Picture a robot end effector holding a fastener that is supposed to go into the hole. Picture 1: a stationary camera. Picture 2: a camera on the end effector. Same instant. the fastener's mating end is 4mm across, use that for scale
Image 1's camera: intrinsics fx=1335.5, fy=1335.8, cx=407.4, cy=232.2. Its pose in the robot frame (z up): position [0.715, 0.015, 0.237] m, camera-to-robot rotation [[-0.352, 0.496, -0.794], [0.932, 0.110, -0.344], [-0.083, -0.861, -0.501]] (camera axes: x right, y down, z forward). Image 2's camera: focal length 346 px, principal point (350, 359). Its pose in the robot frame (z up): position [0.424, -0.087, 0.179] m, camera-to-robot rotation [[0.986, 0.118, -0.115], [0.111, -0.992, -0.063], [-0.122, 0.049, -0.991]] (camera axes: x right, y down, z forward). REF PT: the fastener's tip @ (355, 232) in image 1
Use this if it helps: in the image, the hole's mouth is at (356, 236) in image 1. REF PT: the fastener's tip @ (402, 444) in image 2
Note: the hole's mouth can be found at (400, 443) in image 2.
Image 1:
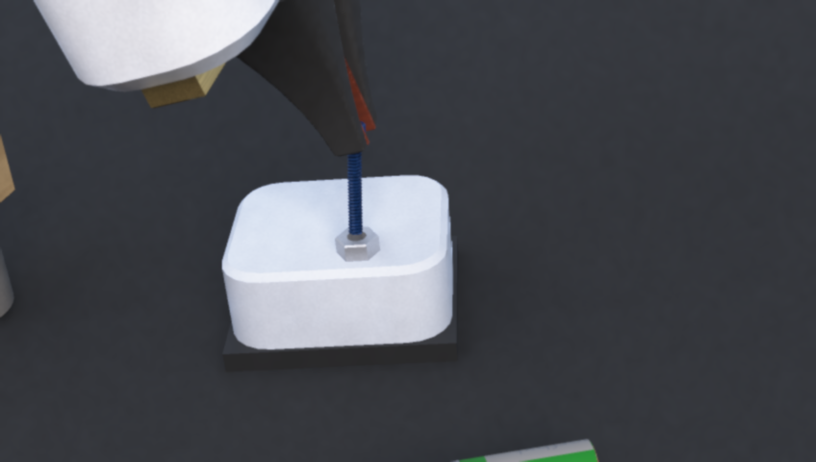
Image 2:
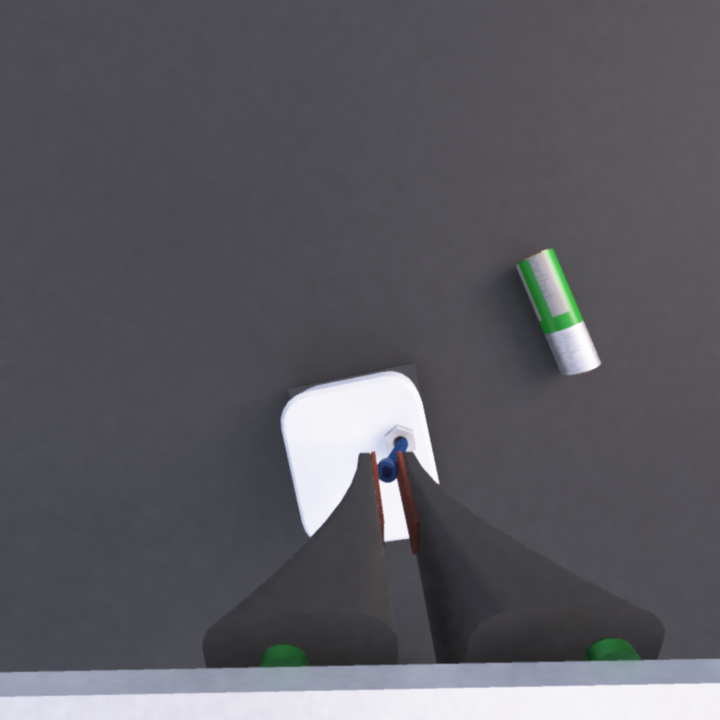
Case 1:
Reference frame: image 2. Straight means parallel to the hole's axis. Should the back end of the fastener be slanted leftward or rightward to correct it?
It should be slanted rightward.

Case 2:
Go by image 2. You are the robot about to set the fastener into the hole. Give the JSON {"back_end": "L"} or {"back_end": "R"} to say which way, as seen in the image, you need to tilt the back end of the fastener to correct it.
{"back_end": "R"}

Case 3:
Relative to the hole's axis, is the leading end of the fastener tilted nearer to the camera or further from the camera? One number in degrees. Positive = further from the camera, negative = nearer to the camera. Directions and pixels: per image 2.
3.2

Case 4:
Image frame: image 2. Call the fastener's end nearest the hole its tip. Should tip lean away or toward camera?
toward

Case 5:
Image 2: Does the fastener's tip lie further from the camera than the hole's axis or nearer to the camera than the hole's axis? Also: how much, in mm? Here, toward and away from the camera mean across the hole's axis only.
nearer, 0.1 mm
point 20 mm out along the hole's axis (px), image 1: (348, 171)
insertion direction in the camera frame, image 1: [0.08, 0.86, 0.50]
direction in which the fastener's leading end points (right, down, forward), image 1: [0.00, 0.93, 0.36]
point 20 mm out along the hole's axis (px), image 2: (401, 462)
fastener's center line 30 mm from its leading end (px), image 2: (386, 471)
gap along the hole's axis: 1.6 mm
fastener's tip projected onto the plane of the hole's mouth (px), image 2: (402, 443)
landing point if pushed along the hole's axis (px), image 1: (356, 237)

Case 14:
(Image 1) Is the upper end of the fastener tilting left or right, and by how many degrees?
Right, 5.5 degrees

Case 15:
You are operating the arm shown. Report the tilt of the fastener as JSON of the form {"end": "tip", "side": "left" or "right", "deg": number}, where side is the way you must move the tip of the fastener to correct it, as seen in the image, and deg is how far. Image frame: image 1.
{"end": "tip", "side": "right", "deg": 5.5}
